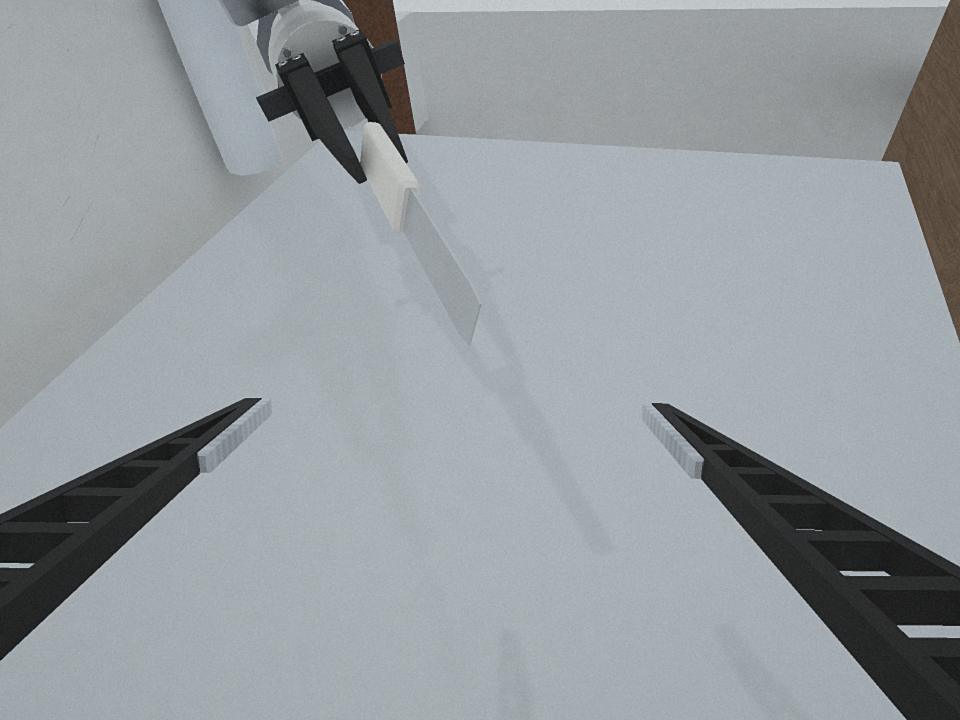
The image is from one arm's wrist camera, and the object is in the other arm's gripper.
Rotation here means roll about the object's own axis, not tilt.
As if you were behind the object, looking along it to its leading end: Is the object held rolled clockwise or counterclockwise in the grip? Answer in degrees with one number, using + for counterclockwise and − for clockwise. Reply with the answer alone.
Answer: 29
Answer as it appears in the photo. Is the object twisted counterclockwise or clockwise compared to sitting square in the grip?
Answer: clockwise
